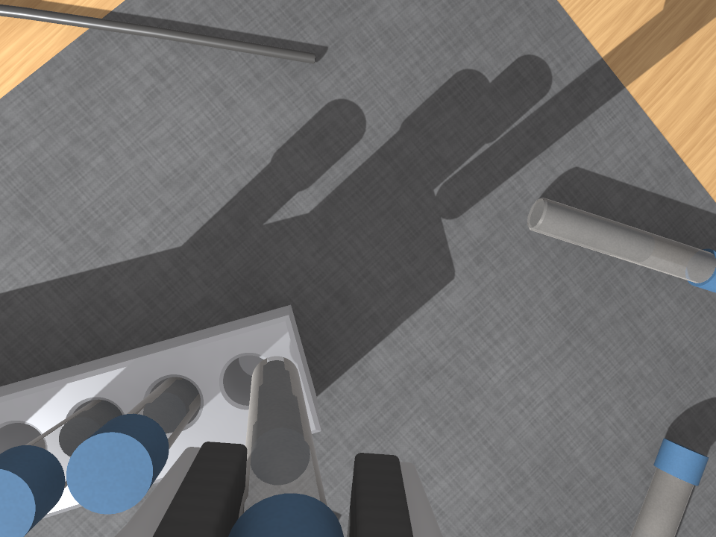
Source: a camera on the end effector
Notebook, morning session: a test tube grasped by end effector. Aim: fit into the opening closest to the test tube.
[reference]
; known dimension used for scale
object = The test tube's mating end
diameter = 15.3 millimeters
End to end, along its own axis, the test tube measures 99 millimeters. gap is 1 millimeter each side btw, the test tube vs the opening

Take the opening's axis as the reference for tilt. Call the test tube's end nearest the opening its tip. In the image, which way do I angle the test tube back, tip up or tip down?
Tip down
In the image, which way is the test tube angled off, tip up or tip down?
Tip up
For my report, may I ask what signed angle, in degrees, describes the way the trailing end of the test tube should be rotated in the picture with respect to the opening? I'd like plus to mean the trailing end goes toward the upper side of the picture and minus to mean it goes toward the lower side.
+4.9°
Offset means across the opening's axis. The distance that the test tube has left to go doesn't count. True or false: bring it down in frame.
True
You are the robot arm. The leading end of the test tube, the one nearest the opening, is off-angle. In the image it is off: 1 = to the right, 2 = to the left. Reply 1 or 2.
2
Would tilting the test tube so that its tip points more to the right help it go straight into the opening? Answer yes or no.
yes
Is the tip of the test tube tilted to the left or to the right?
The tip is tilted to the left.
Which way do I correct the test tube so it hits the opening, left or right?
left
